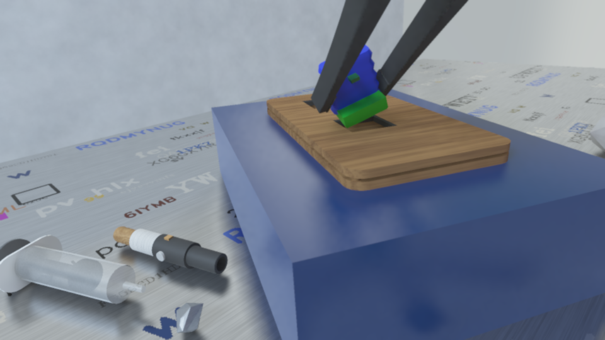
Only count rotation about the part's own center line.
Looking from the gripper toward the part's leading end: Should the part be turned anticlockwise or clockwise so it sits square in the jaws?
anticlockwise
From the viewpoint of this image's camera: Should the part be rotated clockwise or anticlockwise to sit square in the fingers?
anticlockwise
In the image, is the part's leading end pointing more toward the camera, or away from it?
away
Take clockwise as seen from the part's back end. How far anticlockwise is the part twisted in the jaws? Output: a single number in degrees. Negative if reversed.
-12
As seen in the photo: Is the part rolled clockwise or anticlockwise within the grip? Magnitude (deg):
12° clockwise
